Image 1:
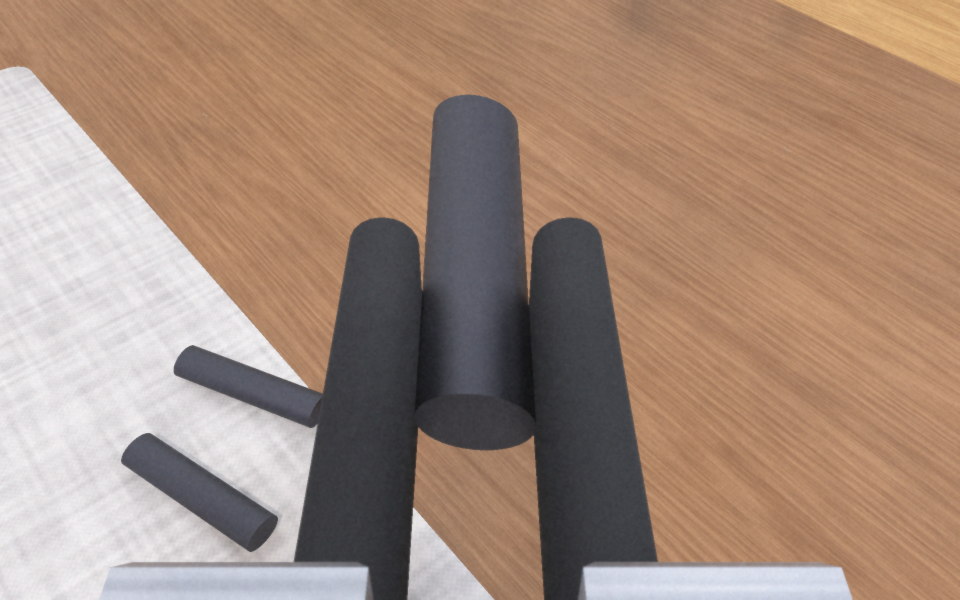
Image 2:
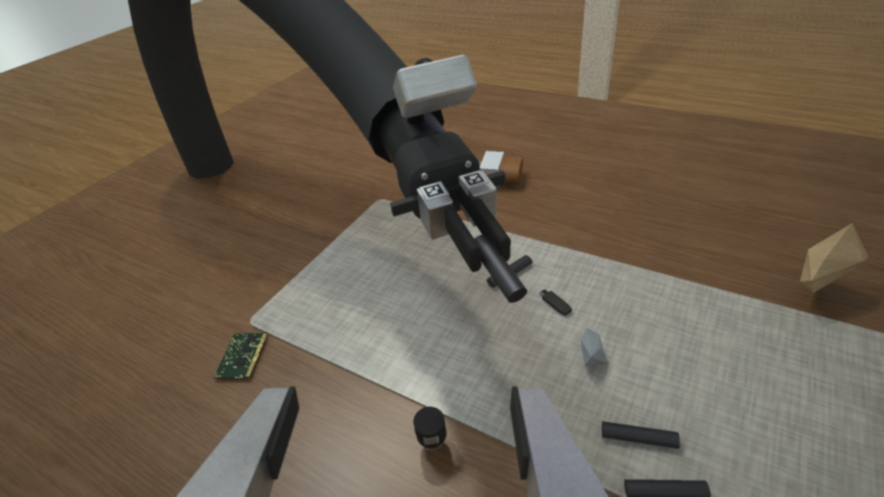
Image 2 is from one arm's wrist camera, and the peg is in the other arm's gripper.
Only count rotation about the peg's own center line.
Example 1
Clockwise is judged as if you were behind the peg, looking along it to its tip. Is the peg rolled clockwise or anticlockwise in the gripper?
clockwise
